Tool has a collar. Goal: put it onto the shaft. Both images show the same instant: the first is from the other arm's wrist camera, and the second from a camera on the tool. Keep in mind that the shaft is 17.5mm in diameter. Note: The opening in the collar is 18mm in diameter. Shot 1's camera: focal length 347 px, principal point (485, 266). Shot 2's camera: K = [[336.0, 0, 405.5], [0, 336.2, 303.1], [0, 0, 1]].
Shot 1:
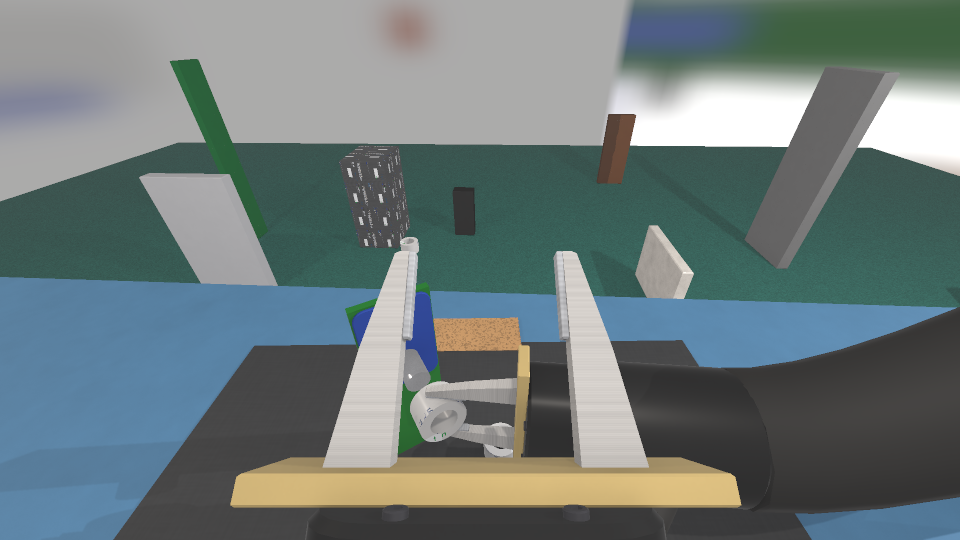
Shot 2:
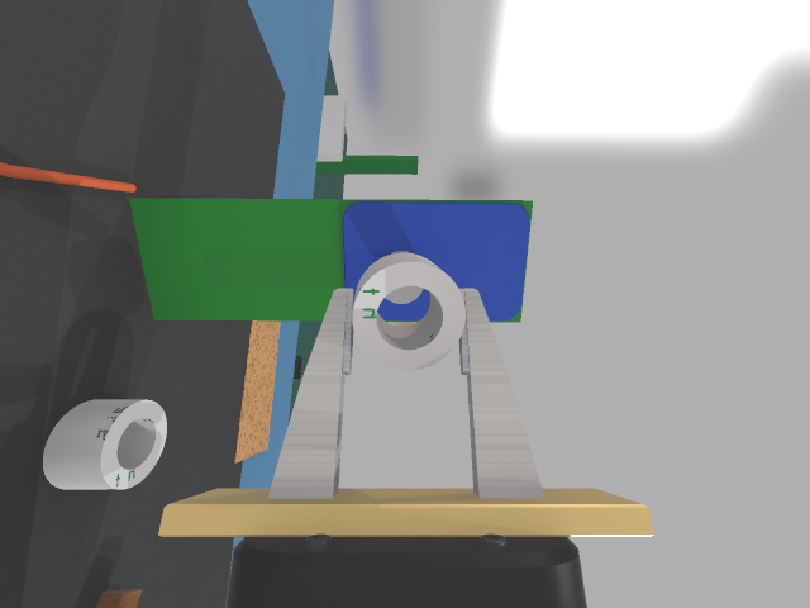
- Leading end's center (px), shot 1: (432, 400)
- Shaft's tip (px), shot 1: (418, 381)
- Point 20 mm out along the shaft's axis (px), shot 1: (430, 404)
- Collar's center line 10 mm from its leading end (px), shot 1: (438, 411)
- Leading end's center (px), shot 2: (403, 300)
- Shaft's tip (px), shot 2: (401, 281)
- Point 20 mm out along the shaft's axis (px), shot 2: (400, 294)
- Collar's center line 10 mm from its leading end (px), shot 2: (406, 309)
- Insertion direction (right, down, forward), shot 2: [0.00, -0.27, 0.96]
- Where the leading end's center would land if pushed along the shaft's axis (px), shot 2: (403, 287)
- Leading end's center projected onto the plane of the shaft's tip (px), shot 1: (421, 379)
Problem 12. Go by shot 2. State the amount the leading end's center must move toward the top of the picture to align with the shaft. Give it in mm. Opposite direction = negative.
2
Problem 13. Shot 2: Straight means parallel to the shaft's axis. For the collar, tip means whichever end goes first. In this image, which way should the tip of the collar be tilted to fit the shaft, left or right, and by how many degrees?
Right, 6 degrees
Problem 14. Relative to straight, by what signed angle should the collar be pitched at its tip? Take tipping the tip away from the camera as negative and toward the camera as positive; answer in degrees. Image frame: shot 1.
+6°
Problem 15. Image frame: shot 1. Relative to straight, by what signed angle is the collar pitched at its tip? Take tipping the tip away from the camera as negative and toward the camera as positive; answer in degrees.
-6°
